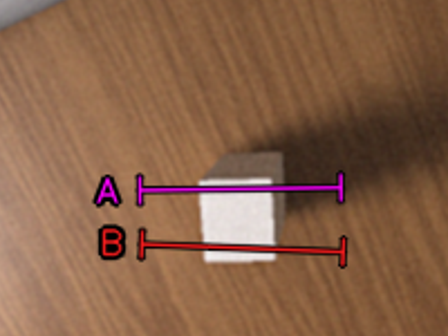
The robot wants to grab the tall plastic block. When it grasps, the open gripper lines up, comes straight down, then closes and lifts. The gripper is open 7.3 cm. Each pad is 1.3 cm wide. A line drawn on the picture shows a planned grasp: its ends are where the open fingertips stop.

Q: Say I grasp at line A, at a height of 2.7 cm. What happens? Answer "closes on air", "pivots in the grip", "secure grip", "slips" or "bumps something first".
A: secure grip
